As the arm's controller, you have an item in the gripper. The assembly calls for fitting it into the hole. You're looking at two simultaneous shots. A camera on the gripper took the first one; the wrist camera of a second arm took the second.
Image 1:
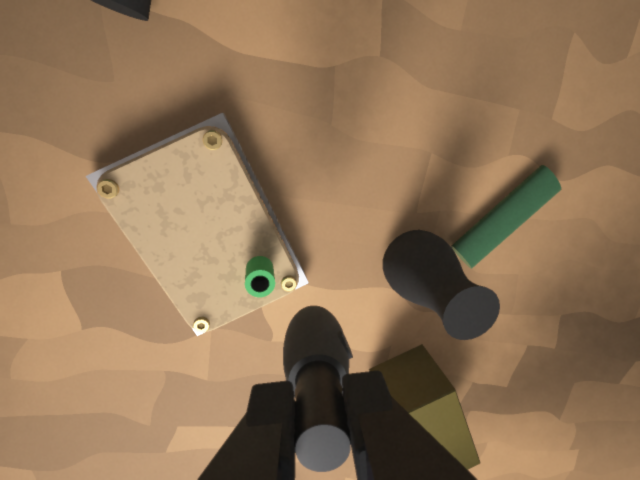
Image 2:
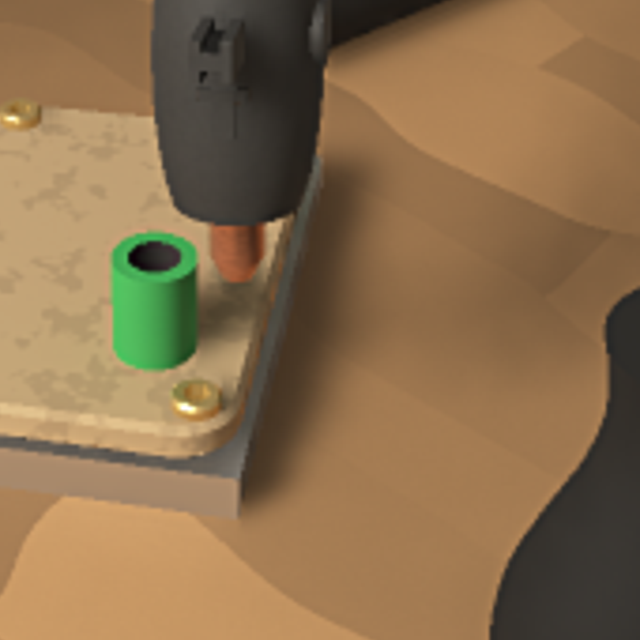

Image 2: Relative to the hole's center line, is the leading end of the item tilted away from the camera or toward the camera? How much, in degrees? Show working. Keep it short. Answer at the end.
If it were straight, the item would be seen about 55° from end-on
It's seen about 64° from end-on
Its tail end leans 64 - 55 = 9° away from the camera, so its leading end points toward the camera
Answer: toward, 9 deg
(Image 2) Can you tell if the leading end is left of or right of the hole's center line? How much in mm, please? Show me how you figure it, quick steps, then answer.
Leading end at (237, 275), hole at (154, 256)
Gap along the axis ≈ 9.7 mm
Pushed straight in, it lands at (234, 342)
Its miss has a component of 81.5 px right
Scale that way ≈ 8.07 px/mm
Offset = 81.5 / 8.07 = 10.1 mm
Answer: right, 10.1 mm
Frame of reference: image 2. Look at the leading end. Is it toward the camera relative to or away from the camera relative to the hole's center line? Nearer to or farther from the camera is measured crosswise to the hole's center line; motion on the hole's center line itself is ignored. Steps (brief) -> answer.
Image 2: leading end at (237, 275), hole at (154, 256)
Image 1: leading end at (312, 314), hole at (260, 283)
Let g be the gap along the axis, d the offset away from image 2's camera, and s the offset to the right in image 2
s ≈ 10.1 mm
In image 2 it looks -2.2 mm out along the axis: 0.82 g + 0.57 d - 0.02 s = -2.2
In image 1 it looks 11.7 mm out along the axis: 0.44 g - 0.73 d - 0.52 s = 11.7
Solving: g = 9.7 mm, d = -17.4 mm
Answer: toward
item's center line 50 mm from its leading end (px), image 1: (319, 408)
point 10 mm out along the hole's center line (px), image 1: (260, 296)
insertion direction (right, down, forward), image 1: [-0.17, -0.33, 0.93]
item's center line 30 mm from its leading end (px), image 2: (238, 17)
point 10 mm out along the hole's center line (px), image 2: (154, 189)
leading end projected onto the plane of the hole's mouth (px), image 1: (308, 301)
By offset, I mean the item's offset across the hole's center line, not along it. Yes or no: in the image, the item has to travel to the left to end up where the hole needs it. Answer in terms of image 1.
Yes
